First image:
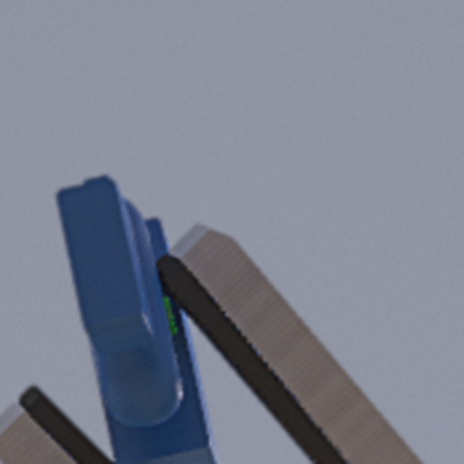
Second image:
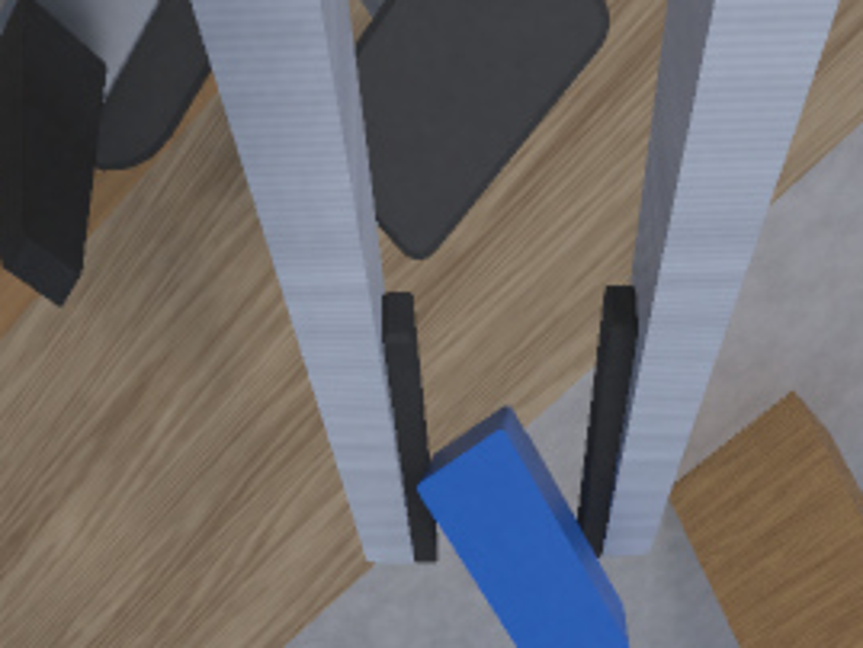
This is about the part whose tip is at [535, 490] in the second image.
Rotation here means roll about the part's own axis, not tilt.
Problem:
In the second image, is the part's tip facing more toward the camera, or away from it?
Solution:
Away
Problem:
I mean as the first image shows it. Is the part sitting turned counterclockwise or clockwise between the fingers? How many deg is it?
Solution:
Clockwise, 31.0 deg
